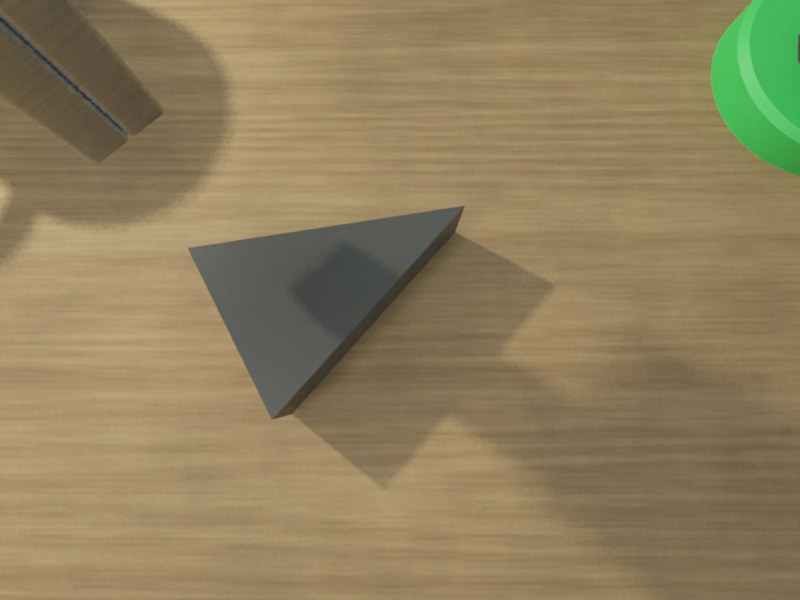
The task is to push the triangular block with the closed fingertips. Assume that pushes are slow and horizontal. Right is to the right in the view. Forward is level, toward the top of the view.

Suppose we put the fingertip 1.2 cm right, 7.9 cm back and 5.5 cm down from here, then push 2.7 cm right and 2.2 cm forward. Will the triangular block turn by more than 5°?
Yes.
